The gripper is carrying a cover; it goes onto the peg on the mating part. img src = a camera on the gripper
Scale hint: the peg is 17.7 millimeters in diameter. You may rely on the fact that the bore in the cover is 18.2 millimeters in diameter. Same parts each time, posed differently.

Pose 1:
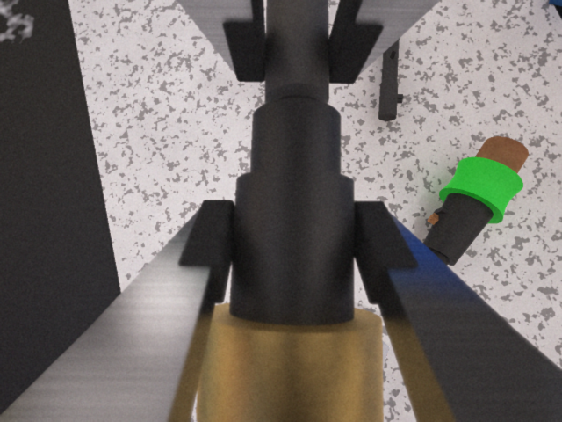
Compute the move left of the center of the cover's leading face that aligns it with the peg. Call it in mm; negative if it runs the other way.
0
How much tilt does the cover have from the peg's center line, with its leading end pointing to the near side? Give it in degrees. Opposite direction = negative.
-1

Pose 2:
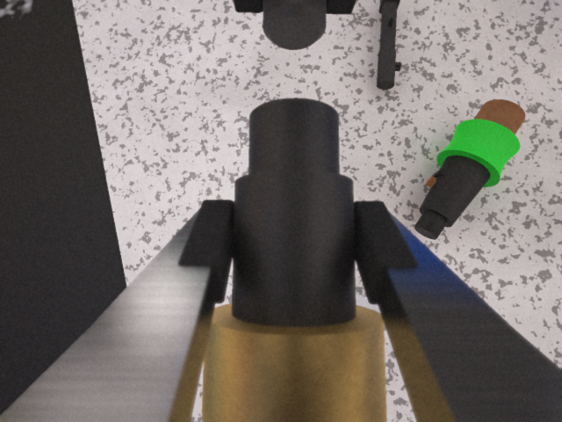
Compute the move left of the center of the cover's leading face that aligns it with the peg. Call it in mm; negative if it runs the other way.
0
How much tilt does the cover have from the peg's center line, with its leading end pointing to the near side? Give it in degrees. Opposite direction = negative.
0

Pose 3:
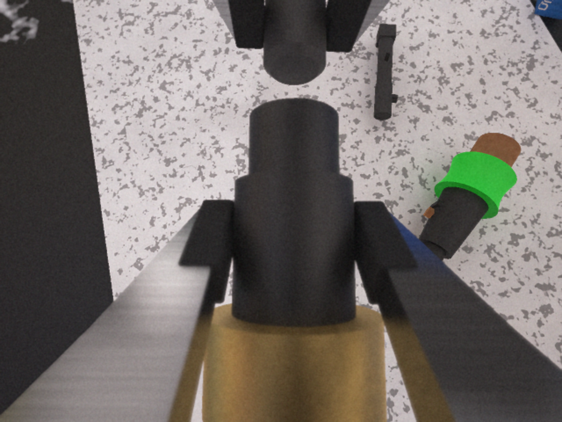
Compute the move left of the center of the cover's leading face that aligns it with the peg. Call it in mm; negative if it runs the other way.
0
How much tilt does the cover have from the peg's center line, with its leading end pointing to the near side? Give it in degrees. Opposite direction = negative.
4

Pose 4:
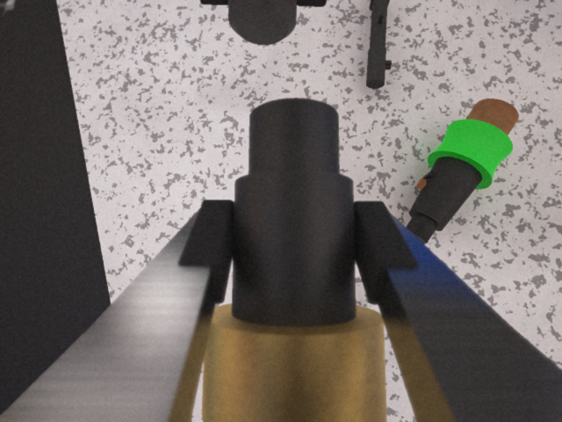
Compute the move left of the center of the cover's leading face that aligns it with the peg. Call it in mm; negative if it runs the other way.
8
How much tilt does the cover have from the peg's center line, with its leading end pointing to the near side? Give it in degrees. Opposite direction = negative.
0

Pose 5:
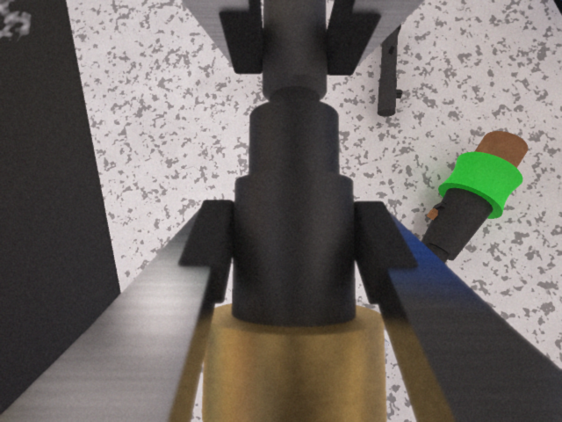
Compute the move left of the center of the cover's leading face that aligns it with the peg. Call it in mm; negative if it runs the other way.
0
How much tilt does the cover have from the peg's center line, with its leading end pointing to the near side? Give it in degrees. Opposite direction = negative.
0

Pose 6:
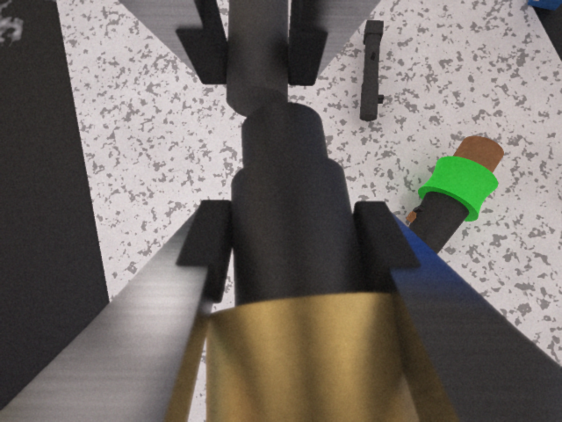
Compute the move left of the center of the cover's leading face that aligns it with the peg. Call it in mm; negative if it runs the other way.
7
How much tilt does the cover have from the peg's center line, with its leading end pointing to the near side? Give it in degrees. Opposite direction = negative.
-16

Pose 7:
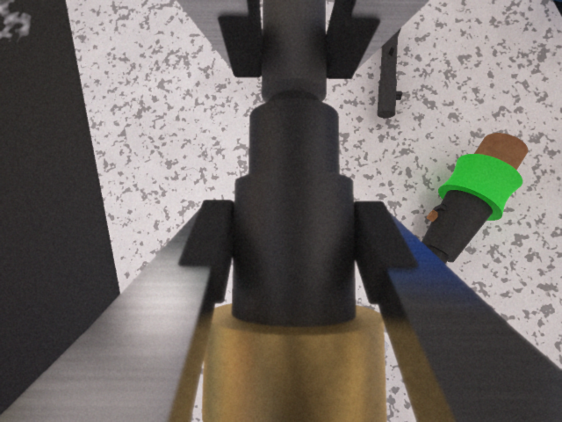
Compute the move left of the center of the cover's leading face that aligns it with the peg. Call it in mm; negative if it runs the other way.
0
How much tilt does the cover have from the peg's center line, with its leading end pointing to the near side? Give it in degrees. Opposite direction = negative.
0
